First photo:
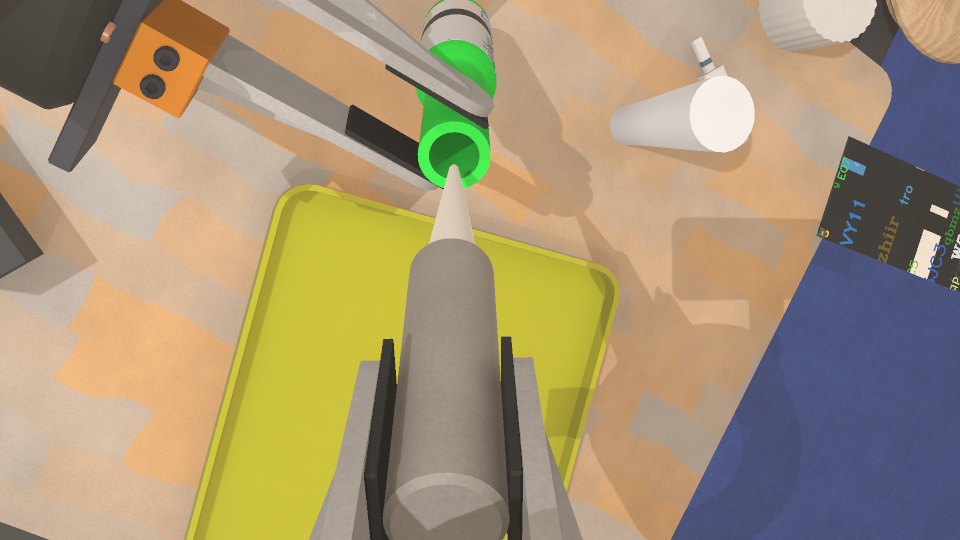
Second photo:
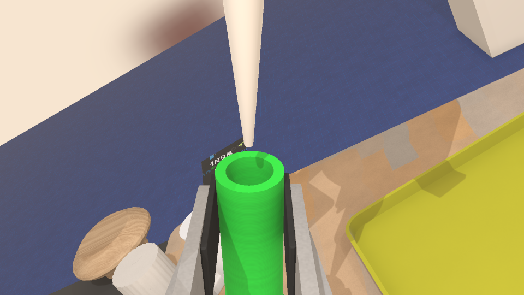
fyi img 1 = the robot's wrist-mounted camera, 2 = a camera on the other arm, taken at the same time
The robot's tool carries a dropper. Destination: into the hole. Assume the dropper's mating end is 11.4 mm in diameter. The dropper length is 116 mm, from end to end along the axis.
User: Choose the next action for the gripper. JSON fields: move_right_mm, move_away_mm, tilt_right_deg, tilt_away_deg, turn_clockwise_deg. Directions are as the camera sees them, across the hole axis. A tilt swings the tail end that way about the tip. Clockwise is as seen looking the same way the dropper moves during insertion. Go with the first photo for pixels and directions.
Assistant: {"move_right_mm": 0.0, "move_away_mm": 0.0, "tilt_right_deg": 0, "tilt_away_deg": 0, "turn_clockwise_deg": 0}
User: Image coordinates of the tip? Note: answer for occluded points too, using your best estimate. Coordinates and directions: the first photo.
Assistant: (453, 168)
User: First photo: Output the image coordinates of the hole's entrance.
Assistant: (454, 156)
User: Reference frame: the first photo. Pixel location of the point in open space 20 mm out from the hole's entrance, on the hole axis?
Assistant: (453, 188)
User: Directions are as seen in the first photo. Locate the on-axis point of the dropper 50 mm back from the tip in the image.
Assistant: (451, 269)
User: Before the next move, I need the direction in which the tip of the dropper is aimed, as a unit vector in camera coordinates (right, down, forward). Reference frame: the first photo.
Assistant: [-0.02, -0.49, 0.87]
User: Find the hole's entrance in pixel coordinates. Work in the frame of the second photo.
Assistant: (249, 170)
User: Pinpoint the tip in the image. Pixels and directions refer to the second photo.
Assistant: (248, 144)
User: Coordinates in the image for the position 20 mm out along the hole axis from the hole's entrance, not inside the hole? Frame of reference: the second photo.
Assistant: (247, 104)
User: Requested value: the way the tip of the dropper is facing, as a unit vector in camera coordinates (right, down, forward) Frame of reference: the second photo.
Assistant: [0.02, 0.83, 0.55]
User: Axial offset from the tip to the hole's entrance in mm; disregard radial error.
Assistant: 8.2 mm
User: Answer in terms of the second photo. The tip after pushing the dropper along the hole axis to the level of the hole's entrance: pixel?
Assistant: (249, 170)
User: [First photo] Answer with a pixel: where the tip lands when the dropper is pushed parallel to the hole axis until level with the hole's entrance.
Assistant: (454, 156)
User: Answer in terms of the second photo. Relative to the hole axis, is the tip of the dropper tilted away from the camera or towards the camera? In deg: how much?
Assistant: 0°
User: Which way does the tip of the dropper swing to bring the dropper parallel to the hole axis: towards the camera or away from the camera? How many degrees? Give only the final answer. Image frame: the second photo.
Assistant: 0°
